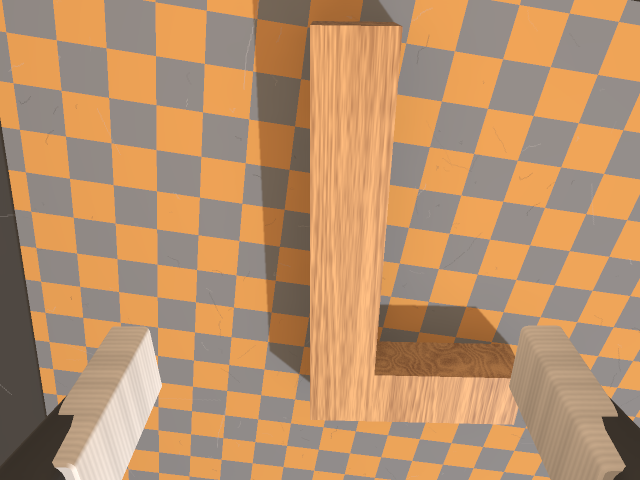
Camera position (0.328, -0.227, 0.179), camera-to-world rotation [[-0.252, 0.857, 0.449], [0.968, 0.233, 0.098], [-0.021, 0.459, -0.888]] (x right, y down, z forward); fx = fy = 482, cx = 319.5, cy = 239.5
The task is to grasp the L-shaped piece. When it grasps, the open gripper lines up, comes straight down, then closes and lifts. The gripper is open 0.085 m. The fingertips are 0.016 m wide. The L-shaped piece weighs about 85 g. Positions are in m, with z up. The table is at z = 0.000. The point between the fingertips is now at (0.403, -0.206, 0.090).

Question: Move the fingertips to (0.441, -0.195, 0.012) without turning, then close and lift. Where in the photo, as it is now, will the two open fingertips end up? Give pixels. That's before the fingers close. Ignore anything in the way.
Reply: (232, 304) and (434, 304)

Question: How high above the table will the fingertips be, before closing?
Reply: 0.012 m

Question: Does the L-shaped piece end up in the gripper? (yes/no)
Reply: yes

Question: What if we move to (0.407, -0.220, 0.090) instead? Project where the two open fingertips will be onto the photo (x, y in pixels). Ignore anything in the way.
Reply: (96, 357) and (449, 357)
